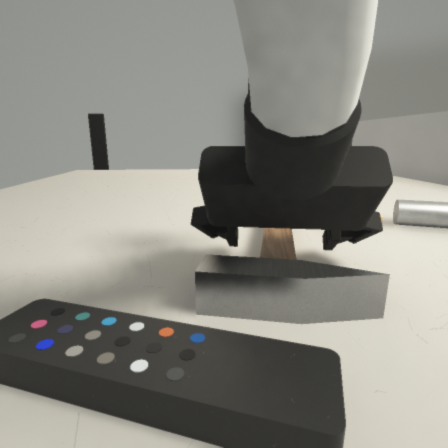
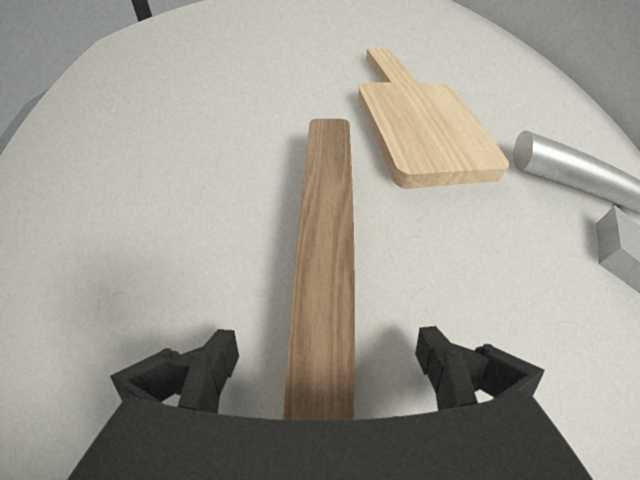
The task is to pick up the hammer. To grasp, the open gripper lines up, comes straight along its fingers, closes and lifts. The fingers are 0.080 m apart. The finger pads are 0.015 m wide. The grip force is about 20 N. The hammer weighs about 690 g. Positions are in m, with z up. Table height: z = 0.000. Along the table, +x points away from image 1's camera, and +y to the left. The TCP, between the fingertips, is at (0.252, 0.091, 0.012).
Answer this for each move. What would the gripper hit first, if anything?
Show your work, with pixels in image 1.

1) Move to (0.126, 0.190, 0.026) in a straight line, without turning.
Path of the gripper's tip: (279, 241) to (142, 288)
Height above the table: 0.012 m to 0.026 m
After 0.060 m, a finger hits the hammer at (294, 247).
Answer: The hammer
